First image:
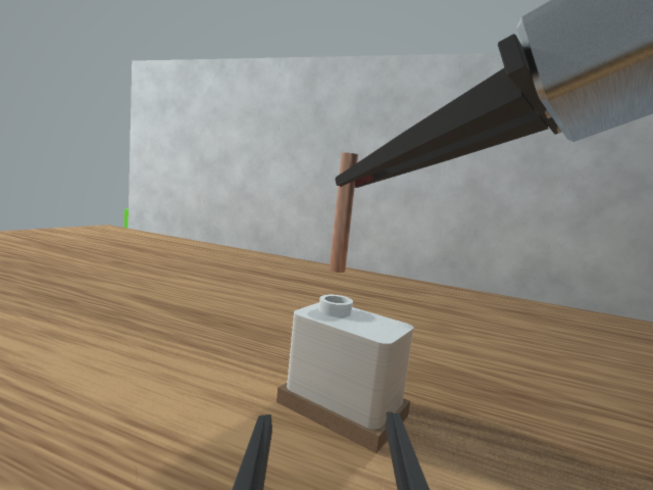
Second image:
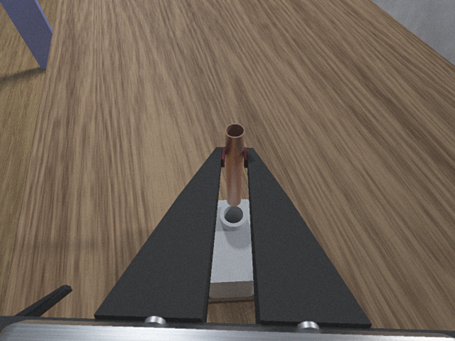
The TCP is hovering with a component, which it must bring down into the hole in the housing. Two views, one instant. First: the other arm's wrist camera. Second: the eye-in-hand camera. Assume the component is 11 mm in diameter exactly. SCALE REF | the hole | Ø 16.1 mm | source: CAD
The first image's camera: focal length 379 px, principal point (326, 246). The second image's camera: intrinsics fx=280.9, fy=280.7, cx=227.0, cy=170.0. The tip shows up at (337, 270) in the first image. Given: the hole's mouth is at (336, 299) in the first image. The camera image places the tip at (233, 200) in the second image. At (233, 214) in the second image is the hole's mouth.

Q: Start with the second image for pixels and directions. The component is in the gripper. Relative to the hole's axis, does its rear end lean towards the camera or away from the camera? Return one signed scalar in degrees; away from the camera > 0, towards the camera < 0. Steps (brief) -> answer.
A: Tip at (233, 200)
50 mm back along its center line: (234, 159)
If it were straight, that would be at (234, 159)
The difference has a component of 0.0 px away from the camera
At about 1.26 px/mm, that's 0.0 / 1.26 = 0.0 mm
Its rear end leans asin(0.0 / 50) = 0° that way
Answer: 0
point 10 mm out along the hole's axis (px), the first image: (338, 285)
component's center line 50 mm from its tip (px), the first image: (345, 195)
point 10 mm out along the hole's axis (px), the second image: (233, 208)
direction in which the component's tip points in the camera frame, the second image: [0.01, 0.59, 0.81]
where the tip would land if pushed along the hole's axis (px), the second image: (233, 211)
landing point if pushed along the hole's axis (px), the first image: (334, 298)
